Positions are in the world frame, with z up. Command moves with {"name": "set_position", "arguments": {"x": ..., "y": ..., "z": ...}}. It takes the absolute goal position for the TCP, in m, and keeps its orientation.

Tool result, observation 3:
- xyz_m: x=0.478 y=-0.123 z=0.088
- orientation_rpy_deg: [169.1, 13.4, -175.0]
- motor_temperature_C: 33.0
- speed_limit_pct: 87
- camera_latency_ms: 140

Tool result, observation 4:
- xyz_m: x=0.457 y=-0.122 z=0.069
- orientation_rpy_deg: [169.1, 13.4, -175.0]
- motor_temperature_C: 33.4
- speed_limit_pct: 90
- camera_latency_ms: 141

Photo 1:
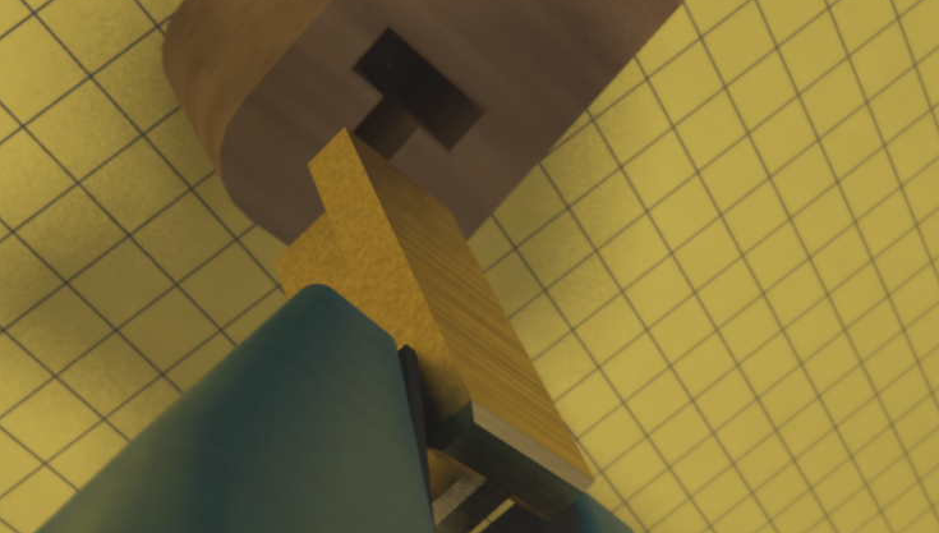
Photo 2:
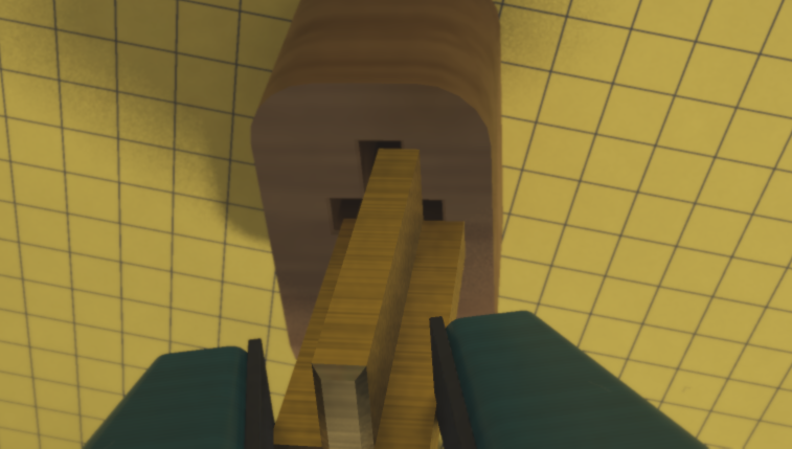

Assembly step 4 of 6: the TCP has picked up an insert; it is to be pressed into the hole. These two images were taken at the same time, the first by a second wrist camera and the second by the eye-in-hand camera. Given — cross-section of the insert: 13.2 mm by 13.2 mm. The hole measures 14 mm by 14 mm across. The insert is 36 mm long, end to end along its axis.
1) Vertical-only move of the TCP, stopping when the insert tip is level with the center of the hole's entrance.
{"name": "set_position", "arguments": {"x": 0.457, "y": -0.122, "z": 0.058}}
